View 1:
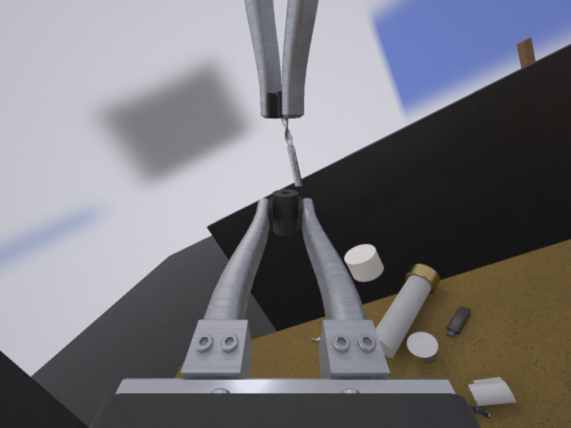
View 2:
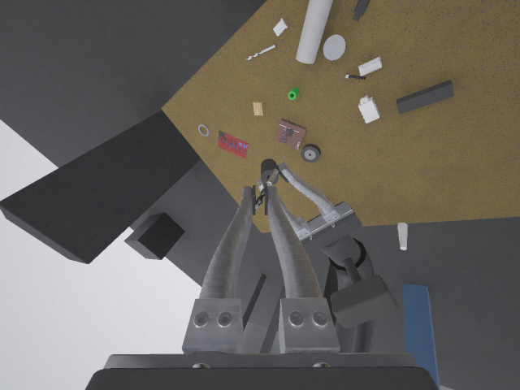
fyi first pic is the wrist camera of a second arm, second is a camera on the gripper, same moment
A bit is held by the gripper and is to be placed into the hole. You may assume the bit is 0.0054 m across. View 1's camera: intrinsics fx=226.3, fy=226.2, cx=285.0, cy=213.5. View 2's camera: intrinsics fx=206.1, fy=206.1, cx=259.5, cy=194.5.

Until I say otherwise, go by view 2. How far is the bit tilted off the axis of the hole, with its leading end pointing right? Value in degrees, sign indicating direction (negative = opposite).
16
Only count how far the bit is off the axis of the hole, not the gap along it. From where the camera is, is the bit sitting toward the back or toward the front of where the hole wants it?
front
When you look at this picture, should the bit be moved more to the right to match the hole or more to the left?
left
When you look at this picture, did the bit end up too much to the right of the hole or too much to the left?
right
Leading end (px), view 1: [299, 186]
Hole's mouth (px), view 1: [285, 192]
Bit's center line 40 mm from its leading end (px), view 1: [286, 128]
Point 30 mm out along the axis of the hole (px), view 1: [284, 148]
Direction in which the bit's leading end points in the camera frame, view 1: [0.22, 0.95, 0.19]
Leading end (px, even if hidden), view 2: [275, 170]
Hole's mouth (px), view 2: [269, 177]
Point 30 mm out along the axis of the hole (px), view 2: [271, 193]
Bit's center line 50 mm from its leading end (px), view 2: [261, 197]
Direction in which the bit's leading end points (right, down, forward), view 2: [0.27, -0.50, 0.82]
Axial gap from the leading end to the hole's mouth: 4 mm
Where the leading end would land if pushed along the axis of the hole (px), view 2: [275, 169]
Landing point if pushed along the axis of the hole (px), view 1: [299, 191]
